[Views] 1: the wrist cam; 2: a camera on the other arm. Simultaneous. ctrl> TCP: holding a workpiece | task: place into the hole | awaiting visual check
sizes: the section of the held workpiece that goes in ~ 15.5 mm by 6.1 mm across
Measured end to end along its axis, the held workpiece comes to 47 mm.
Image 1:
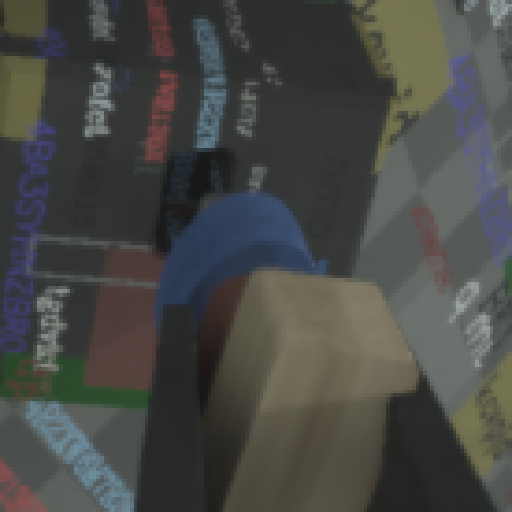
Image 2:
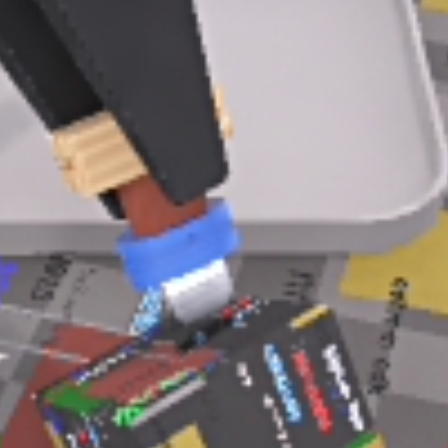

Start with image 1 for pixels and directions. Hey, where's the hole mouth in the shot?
[192, 208]
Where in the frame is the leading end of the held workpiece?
[210, 231]
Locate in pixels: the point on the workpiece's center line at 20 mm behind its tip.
[241, 329]
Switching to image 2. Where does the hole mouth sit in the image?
[206, 331]
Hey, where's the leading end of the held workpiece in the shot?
[202, 313]
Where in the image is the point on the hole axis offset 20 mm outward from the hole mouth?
[173, 249]
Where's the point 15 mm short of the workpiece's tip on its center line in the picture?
[180, 249]
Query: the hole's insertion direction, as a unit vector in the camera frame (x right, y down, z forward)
[0.35, 0.88, 0.31]
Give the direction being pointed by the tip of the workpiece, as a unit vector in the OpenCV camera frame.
[0.30, 0.88, 0.36]
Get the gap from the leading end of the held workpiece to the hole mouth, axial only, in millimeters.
4.8 mm
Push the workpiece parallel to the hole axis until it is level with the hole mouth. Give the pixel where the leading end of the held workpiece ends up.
[210, 332]
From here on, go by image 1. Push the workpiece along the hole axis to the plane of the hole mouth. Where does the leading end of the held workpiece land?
[206, 210]
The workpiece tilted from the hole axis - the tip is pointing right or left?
left
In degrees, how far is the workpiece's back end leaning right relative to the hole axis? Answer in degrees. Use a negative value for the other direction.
4
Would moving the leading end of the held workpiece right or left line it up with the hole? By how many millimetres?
left, 1.7 mm
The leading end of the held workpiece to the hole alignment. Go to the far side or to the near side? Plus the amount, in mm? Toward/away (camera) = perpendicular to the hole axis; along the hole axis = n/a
near side, 0.8 mm
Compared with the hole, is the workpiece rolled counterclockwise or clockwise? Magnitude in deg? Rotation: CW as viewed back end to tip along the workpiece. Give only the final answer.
clockwise, 6 deg
